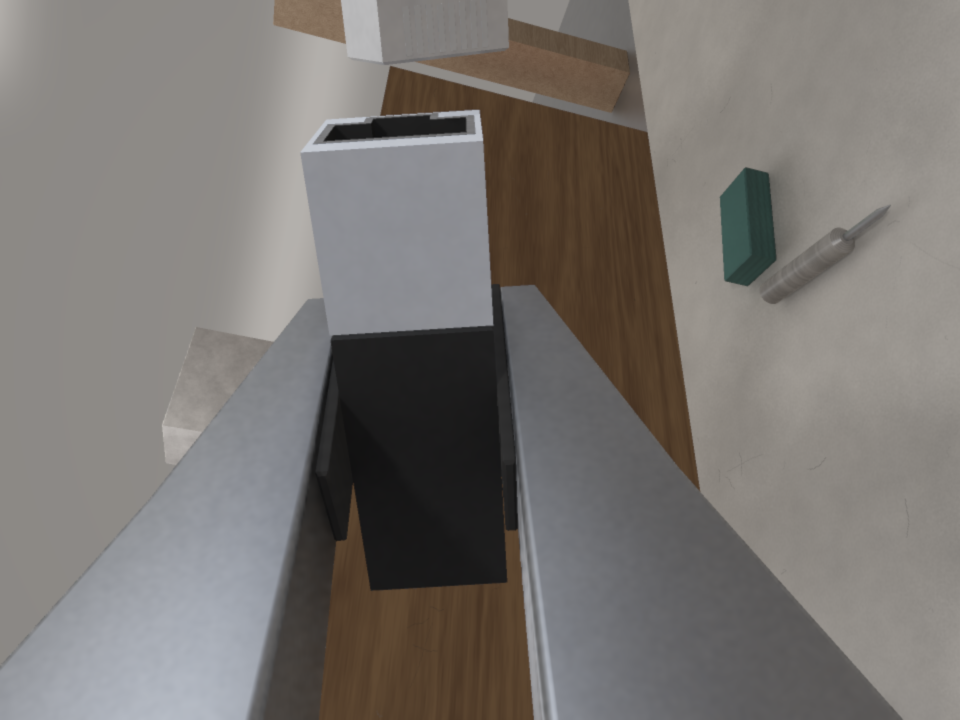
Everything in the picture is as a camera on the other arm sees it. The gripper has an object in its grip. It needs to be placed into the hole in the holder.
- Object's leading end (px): x=428, y=55
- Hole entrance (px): x=397, y=129
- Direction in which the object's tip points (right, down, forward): [0.05, 0.89, 0.45]
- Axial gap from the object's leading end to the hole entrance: 5.8 mm
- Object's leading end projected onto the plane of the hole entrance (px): x=434, y=127
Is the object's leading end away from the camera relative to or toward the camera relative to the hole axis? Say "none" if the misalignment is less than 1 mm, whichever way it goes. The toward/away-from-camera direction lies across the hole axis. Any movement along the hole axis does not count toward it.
none
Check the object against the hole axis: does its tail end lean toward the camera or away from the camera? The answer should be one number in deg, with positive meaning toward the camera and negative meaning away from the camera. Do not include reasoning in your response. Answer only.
0
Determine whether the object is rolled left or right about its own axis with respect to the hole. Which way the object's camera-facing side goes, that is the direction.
Right
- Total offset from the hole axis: 3.2 mm
